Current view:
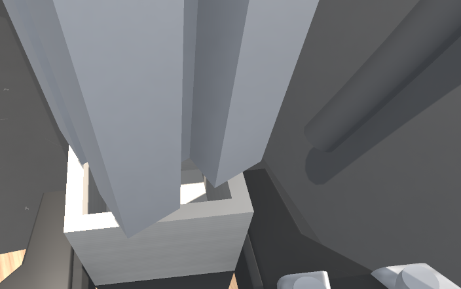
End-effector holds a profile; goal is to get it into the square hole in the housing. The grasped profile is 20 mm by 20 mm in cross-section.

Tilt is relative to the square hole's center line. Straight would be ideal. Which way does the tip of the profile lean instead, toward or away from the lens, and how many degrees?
Away from the lens, 4°
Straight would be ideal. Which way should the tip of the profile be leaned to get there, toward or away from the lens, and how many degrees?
Toward the lens, 4°
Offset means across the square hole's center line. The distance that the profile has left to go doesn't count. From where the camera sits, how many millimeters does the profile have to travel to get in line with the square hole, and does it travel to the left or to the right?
0.8 mm, to the left
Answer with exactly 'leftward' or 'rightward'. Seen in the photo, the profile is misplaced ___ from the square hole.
rightward
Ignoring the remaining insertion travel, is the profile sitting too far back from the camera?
No.
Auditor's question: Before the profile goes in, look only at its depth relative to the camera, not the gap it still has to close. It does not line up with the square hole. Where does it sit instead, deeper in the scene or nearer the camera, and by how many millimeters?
Nearer the camera, 3.8 mm
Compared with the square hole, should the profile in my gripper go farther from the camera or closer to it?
It should go farther from the camera.
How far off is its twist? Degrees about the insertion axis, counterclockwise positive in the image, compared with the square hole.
+26
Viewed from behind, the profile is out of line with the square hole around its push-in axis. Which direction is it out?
Counterclockwise
